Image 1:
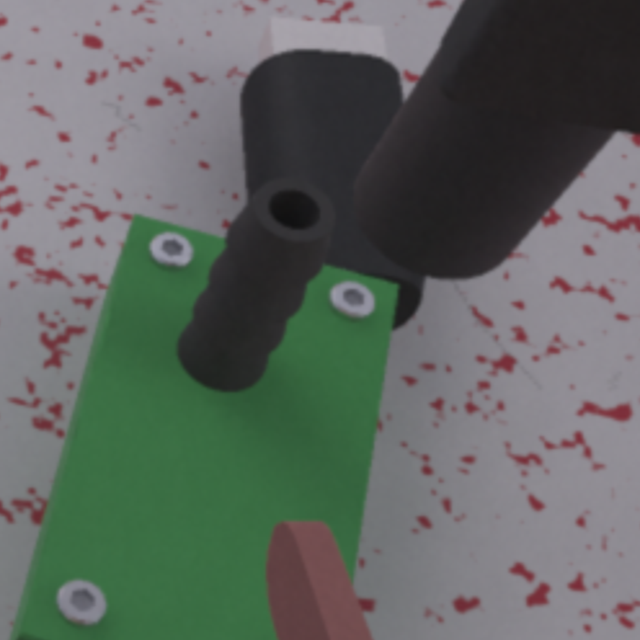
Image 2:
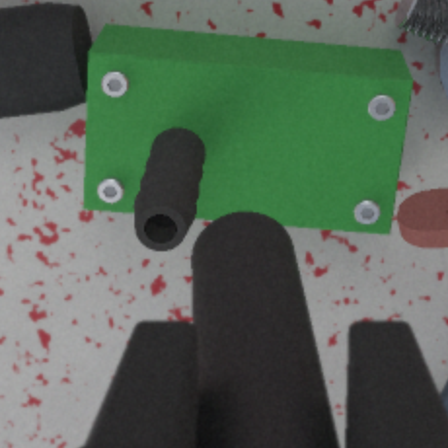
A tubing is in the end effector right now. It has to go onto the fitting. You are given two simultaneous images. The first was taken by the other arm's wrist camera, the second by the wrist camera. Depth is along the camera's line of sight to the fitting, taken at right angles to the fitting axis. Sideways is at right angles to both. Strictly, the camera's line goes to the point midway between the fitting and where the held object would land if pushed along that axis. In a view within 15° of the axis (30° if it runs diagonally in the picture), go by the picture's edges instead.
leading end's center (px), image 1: (434, 211)
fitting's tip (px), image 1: (294, 209)
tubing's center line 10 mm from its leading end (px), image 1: (483, 146)
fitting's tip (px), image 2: (160, 228)
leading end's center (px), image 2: (243, 256)
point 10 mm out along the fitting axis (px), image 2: (152, 263)
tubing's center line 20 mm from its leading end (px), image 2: (254, 348)
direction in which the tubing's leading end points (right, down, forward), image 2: [-0.10, -0.28, 0.95]
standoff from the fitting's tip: 19.4 mm
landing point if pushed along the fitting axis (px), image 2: (246, 189)
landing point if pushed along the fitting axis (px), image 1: (358, 332)

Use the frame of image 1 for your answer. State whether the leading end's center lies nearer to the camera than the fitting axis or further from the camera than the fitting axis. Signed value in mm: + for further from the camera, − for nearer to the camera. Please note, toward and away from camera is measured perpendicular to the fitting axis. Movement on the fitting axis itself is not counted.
-11.1

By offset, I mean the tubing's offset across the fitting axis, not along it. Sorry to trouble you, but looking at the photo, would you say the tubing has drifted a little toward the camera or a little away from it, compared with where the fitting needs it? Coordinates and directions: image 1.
toward

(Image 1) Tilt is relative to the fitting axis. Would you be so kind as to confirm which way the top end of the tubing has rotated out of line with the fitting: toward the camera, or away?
Toward

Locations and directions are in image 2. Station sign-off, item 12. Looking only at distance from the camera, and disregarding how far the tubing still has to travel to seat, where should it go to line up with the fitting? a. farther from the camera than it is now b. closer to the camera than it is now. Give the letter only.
a

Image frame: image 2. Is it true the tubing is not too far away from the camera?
Yes
